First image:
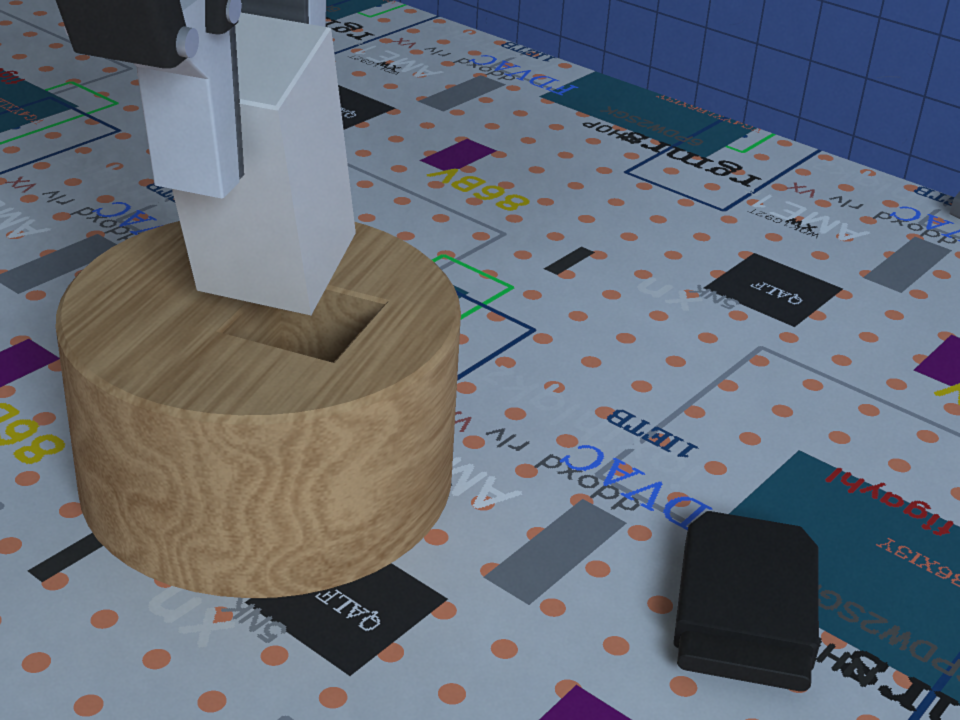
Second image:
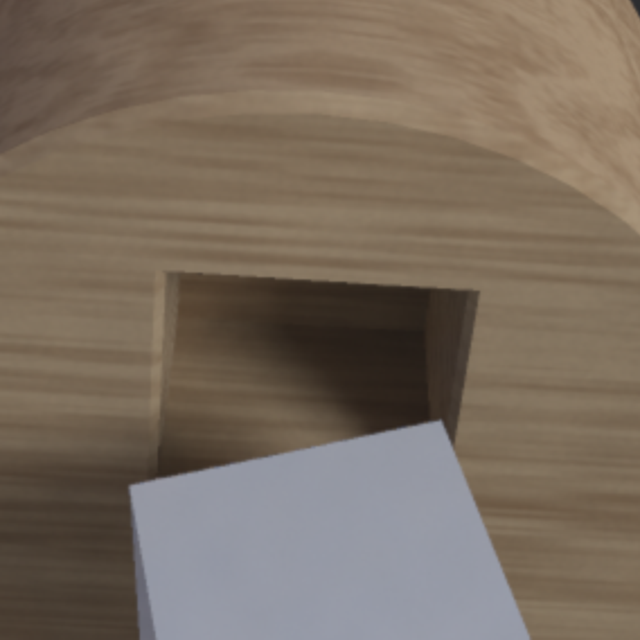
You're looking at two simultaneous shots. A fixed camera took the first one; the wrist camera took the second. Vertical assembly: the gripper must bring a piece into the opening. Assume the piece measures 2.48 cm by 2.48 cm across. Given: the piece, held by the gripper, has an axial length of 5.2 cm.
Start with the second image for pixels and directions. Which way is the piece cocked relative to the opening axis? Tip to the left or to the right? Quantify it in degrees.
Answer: left, 15 degrees
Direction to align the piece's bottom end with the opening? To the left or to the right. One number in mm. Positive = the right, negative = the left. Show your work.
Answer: Tip at (287, 554), opening at (306, 397)
Gap along the axis ≈ 10.5 mm
Pushed straight in, it lands at (291, 449)
Its miss has a component of 13.3 px to the left
Scale that way ≈ 11.53 px/mm
Offset = 13.3 / 11.53 = 1.2 mm
Answer: 1.2
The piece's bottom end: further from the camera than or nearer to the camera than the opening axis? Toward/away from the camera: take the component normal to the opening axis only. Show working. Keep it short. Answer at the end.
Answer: The second image: tip at (287, 554), opening at (306, 397)
The first image: tip at (278, 263), opening at (304, 315)
Let g be the gap along the axis, d the offset away from the second image's camera, and s the offset to the right in the second image
s ≈ -1.1 mm
In the second image it looks 12.0 mm out along the axis: 0.74 g + 0.67 d = 12.0
In the first image it looks -5.3 mm across the axis (right is positive): -0.91 d - 0.42 s = -5.3
Solving: g = 10.5 mm, d = 6.3 mm
Answer: further
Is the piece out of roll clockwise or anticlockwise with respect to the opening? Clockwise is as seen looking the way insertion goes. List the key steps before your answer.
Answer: Across its tip, its midline runs from (142, 587) to (426, 523)
Matched to the opening, that would run from (142, 580) to (425, 529)
So it's rolled about 4° anticlockwise
Answer: anticlockwise
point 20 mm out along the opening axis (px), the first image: (303, 230)
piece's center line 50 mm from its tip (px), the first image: (242, 62)
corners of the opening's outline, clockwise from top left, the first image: (221, 330), (279, 274), (384, 301), (332, 360)
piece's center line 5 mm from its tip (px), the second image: (302, 608)
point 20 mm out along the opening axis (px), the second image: (300, 610)
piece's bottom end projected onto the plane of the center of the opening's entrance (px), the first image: (279, 306)
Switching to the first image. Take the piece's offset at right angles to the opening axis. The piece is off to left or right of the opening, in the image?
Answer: Left
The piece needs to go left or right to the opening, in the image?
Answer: Right
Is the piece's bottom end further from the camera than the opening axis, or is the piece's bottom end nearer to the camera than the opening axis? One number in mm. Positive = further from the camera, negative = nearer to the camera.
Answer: 3.8
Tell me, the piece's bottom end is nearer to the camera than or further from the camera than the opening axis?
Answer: further
